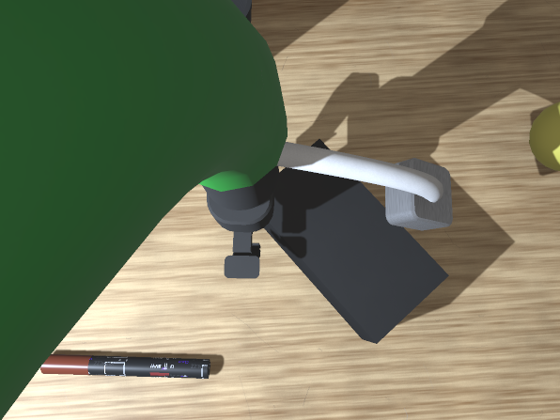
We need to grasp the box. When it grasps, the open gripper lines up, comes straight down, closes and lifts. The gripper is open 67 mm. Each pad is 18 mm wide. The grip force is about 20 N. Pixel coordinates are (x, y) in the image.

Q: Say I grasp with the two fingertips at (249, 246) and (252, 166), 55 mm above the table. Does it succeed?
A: No
